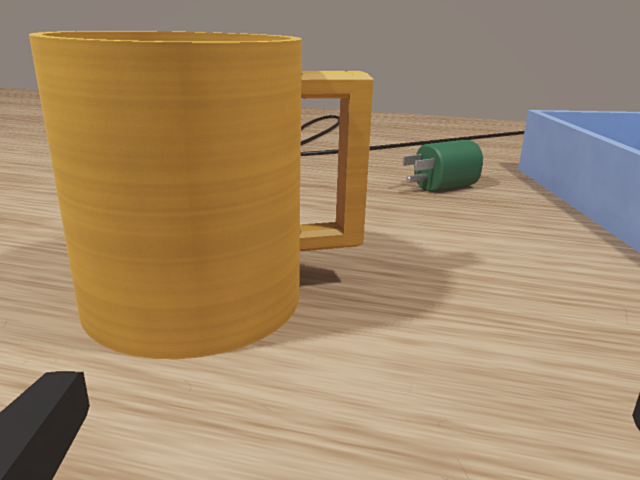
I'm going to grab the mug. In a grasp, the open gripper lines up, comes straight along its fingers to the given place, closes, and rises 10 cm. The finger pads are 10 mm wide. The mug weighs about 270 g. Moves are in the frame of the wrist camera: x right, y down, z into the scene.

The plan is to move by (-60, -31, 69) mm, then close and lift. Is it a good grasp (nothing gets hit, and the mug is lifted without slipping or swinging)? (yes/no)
no

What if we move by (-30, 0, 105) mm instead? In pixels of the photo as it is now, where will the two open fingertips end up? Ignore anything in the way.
(129, 312) and (398, 317)

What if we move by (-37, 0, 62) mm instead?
(53, 331) and (394, 338)

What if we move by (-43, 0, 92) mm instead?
(78, 317) and (366, 322)

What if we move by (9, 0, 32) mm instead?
(179, 353) and (595, 361)
